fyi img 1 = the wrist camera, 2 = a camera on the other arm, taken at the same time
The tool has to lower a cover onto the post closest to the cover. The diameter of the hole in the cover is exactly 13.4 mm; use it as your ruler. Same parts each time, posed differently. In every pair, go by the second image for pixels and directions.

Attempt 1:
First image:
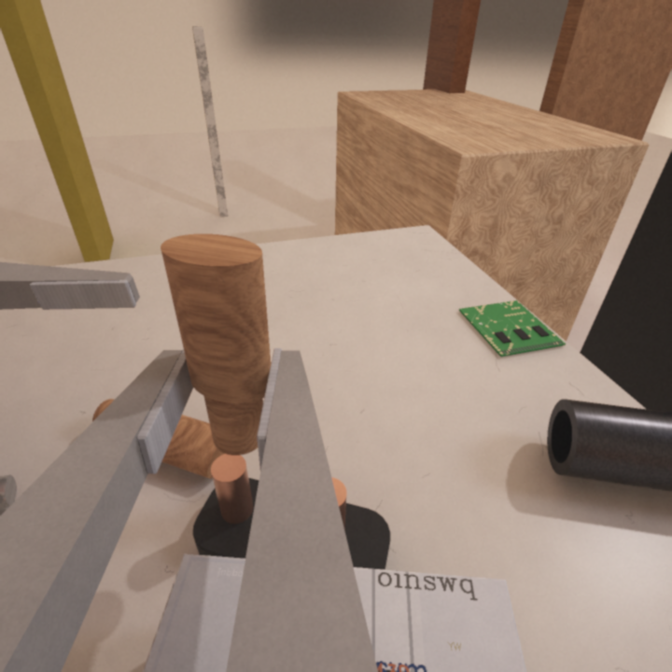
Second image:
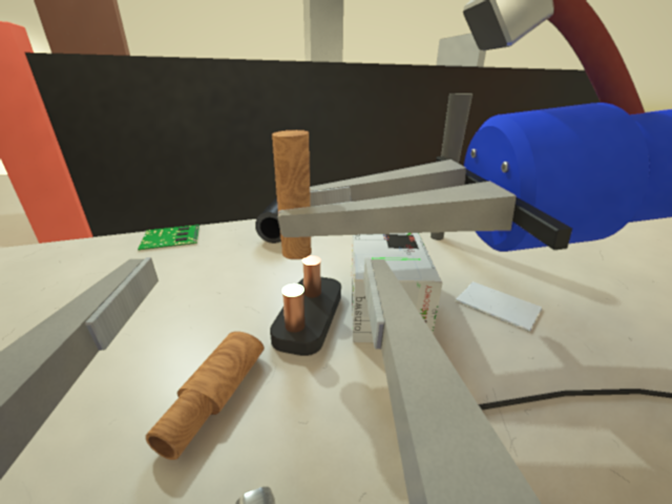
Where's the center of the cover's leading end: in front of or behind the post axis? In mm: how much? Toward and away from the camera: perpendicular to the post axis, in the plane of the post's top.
6 mm behind

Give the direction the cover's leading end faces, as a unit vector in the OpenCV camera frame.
[-0.01, 0.89, 0.45]

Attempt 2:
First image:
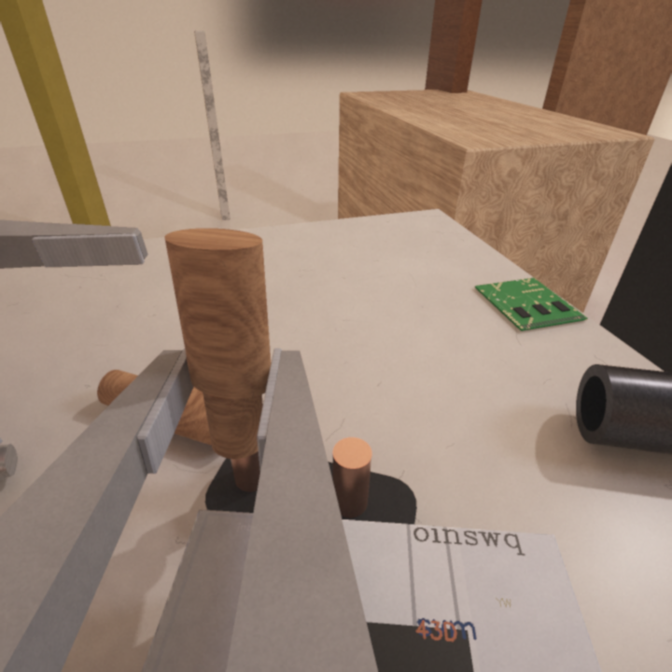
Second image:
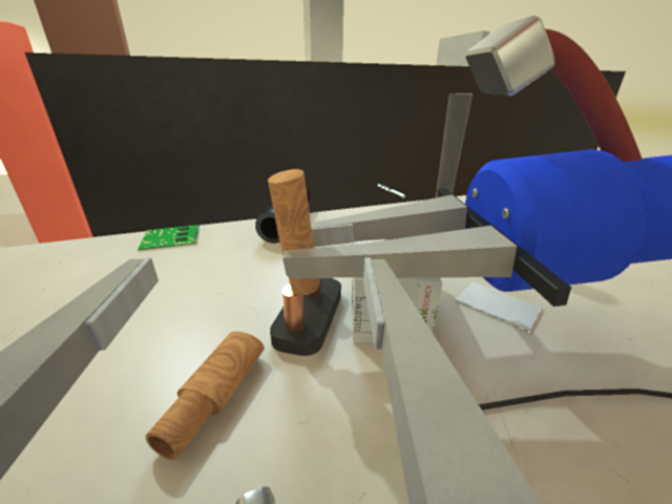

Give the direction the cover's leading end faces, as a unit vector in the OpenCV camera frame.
[0.10, 0.88, 0.46]

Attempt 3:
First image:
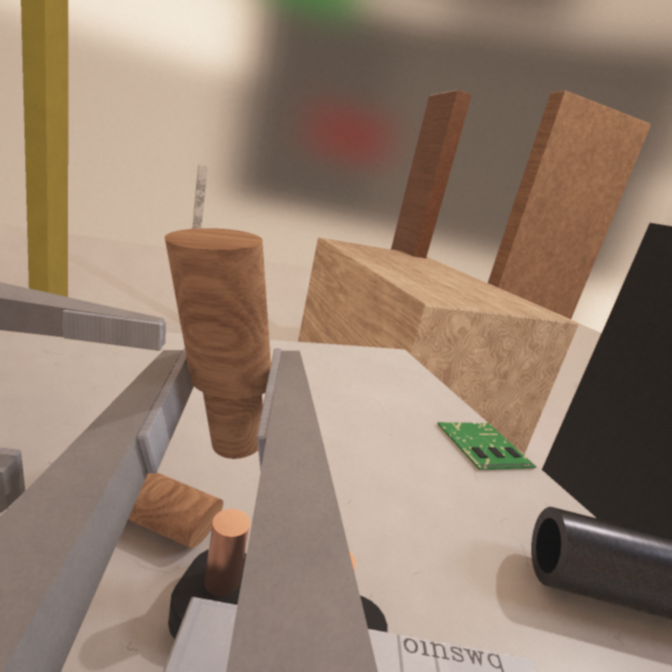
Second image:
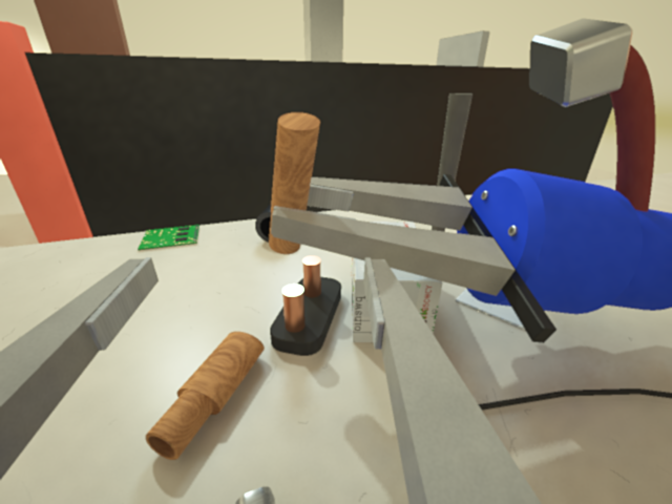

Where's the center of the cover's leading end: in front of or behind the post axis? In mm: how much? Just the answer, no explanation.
2 mm in front

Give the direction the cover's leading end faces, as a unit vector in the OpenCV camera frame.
[-0.19, 0.77, 0.61]

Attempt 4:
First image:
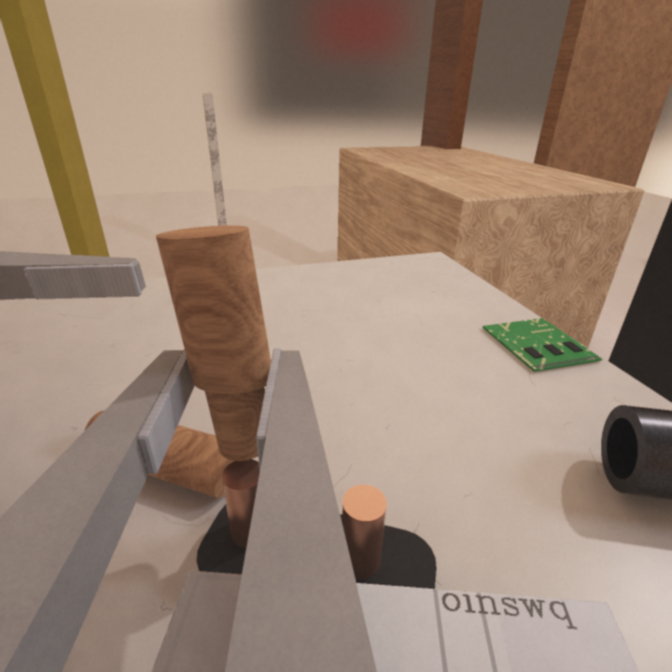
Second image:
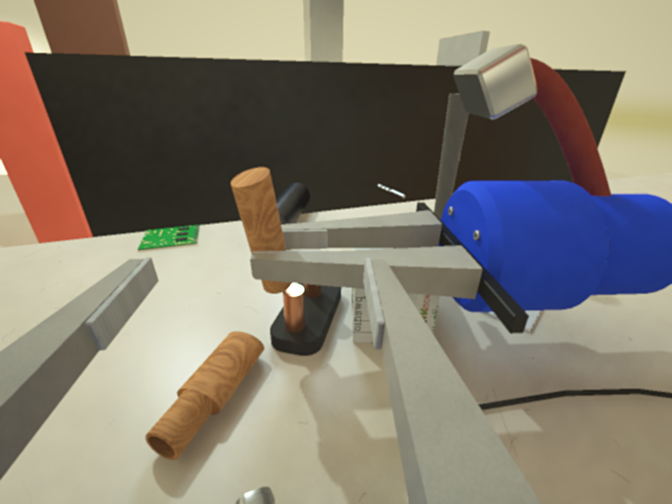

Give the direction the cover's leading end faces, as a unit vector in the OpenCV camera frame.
[0.09, 0.83, 0.55]

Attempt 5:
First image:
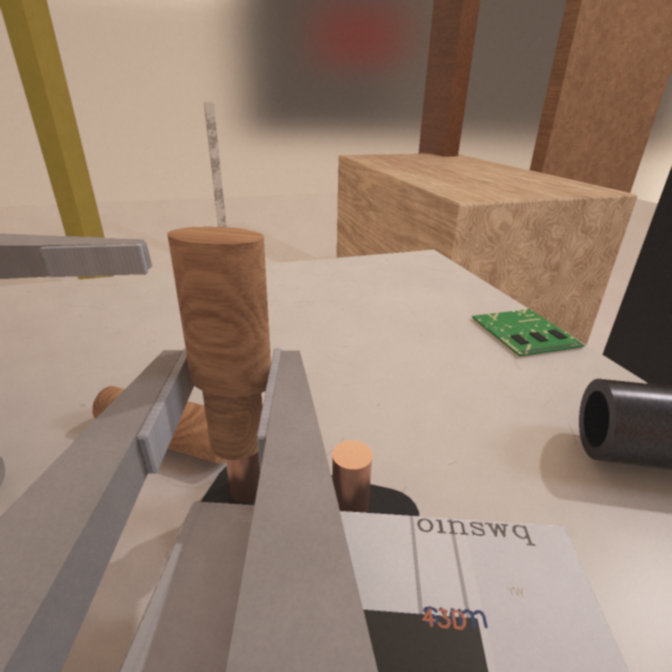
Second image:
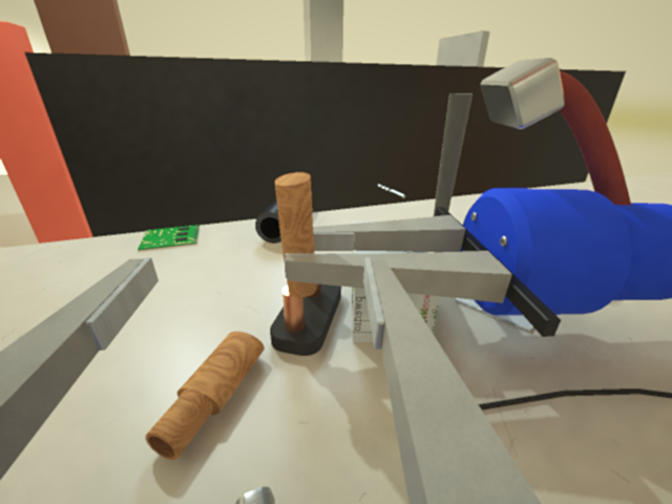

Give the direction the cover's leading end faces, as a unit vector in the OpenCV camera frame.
[0.02, 0.89, 0.46]
